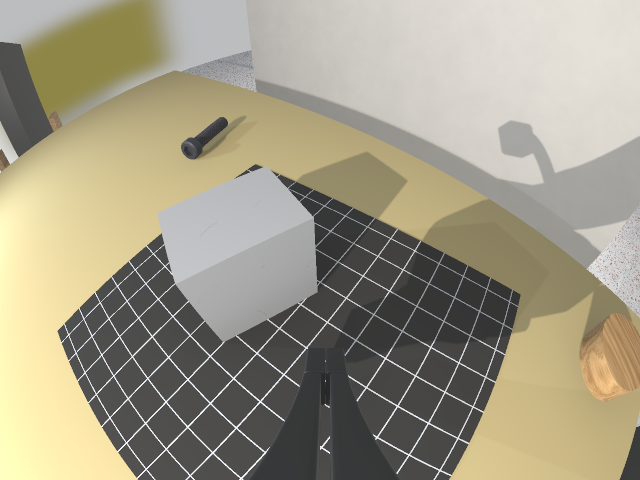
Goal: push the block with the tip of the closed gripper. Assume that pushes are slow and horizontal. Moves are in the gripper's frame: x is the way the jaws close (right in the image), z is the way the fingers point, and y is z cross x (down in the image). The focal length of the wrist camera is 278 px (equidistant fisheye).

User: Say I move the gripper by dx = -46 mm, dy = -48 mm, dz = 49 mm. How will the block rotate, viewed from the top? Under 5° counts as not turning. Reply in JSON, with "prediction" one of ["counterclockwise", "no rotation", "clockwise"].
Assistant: {"prediction": "counterclockwise"}

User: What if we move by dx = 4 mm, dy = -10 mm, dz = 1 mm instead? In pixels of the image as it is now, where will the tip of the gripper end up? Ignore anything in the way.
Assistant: [333, 345]

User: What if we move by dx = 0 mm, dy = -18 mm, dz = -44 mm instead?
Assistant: [325, 383]
